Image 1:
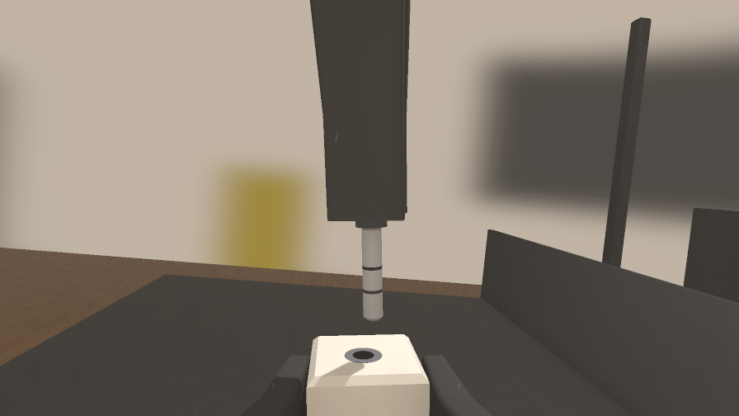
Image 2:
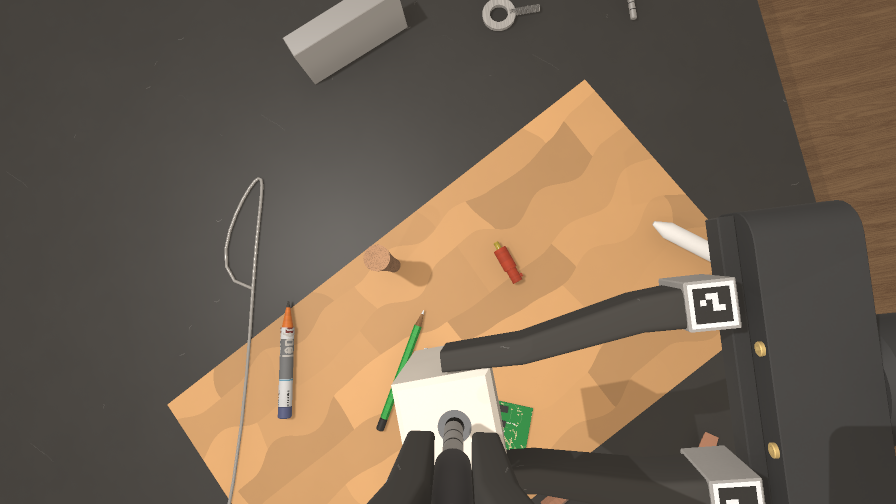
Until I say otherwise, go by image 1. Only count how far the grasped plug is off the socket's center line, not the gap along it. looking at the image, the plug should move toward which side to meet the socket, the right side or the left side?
the left side
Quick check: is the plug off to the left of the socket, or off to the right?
It's off to the right.
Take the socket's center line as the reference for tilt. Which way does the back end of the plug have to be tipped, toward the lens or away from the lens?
Away from the lens
